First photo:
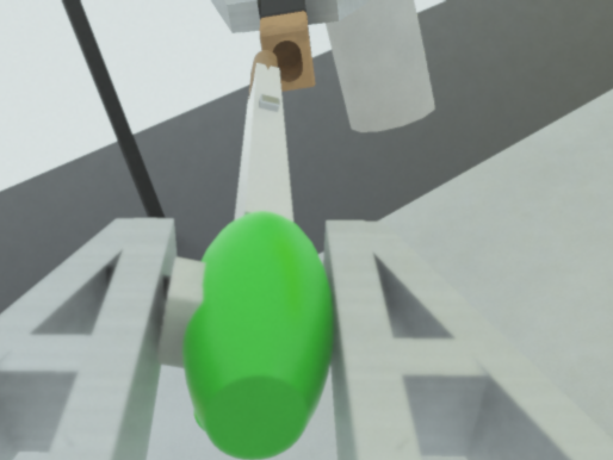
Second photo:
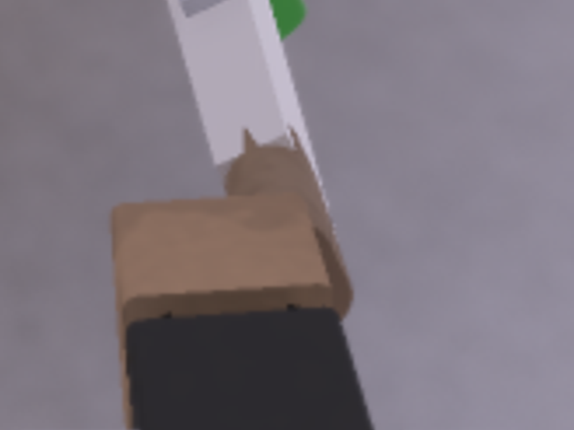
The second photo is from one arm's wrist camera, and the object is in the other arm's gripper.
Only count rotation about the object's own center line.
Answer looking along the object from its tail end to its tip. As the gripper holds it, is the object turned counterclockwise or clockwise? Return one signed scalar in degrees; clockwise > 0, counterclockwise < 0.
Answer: 13
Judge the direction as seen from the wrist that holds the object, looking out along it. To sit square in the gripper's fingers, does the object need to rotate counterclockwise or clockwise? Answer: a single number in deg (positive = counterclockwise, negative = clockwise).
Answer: 13
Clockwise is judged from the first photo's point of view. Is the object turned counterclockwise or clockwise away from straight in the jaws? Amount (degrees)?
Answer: clockwise, 13°
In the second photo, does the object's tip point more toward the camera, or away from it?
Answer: toward
